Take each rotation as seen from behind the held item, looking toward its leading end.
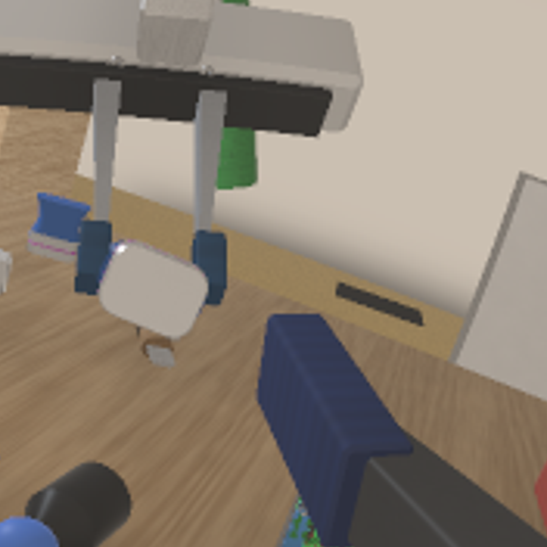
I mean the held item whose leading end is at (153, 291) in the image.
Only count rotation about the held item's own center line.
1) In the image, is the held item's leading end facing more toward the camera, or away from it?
Toward
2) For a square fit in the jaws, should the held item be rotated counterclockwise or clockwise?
Clockwise
